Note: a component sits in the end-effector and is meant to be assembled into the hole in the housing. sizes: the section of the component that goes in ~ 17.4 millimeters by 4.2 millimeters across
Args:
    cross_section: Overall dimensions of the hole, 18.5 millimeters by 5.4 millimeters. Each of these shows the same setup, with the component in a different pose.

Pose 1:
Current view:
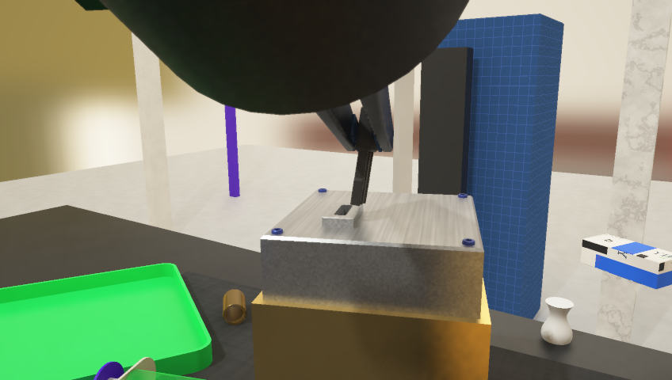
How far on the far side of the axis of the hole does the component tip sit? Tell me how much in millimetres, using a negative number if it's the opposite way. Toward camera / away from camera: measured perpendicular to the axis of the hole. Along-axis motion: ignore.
1.0
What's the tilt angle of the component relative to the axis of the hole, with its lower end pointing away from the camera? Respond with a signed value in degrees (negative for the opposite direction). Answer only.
-8
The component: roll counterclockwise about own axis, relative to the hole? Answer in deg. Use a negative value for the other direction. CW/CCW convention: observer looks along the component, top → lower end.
-2
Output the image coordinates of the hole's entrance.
(343,209)
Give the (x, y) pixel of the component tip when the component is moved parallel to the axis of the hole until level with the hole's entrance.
(358,209)

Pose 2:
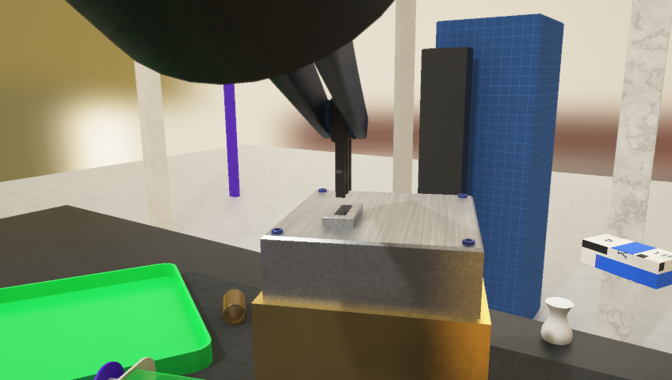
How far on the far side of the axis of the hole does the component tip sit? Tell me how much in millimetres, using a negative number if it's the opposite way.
0.1
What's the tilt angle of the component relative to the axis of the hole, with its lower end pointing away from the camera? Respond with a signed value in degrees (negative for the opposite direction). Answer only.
0
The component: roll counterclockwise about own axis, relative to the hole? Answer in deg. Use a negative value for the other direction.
0
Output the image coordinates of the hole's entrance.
(343,209)
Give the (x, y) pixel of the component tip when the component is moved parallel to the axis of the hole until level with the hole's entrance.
(343,209)

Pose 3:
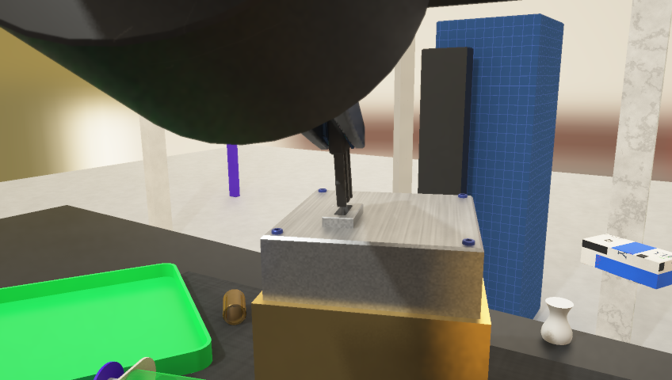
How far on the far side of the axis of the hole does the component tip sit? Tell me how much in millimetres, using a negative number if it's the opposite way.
4.8
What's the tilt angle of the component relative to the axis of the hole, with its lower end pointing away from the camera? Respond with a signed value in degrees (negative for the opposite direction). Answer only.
3
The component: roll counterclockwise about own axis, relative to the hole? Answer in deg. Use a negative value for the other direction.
0
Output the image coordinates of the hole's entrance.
(343,209)
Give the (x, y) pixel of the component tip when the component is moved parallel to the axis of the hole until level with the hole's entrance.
(345,207)

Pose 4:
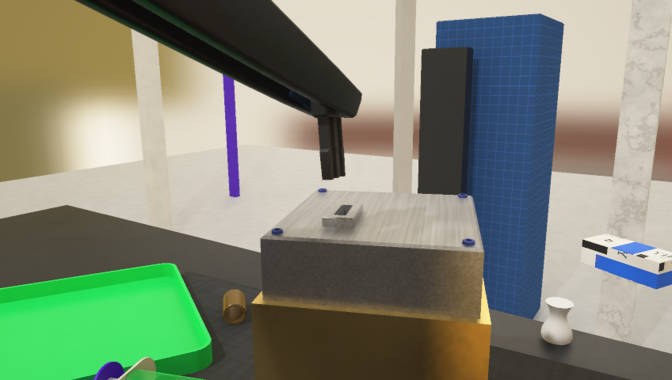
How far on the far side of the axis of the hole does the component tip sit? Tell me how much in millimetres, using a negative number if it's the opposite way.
-22.0
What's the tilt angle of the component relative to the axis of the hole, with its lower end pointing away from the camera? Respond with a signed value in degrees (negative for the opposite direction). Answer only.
-7
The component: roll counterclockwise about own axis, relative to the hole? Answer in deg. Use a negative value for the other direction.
-8
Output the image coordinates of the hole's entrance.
(343,209)
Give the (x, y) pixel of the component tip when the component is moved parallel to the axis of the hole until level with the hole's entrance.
(334,223)

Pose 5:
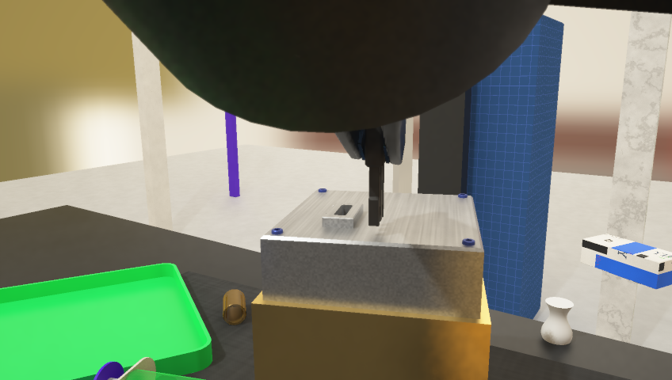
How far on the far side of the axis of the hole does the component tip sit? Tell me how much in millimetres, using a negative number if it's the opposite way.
-18.3
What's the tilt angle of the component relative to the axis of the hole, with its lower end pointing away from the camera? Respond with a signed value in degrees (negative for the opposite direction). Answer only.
0
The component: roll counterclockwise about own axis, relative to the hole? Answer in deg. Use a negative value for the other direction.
0
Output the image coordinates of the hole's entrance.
(343,209)
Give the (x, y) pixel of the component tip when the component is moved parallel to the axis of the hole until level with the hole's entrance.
(376,221)

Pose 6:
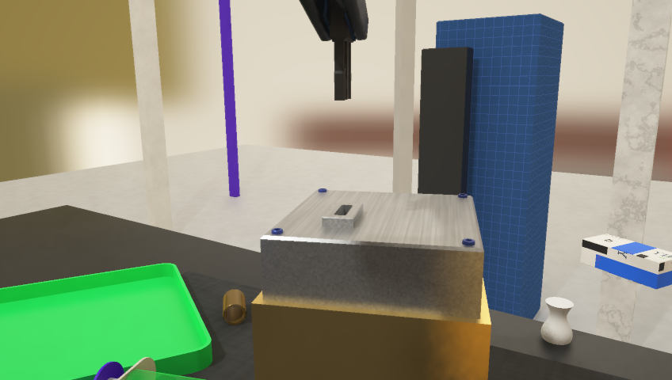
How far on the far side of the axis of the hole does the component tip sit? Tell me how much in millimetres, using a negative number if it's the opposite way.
0.0
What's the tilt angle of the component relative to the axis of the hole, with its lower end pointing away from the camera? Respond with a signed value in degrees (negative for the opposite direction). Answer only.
0
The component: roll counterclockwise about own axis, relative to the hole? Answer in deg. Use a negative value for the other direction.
0
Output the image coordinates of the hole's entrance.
(343,209)
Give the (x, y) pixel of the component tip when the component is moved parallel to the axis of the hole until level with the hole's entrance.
(343,209)
